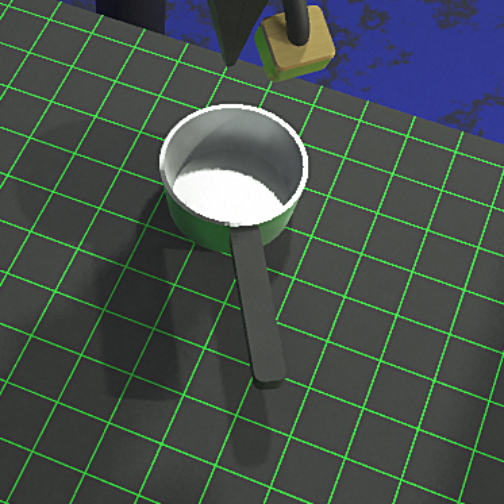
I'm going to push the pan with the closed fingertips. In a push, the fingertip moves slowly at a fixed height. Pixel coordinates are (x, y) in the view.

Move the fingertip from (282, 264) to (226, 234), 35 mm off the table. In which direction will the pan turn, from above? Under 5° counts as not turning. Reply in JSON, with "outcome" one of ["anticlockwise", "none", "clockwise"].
{"outcome": "clockwise"}
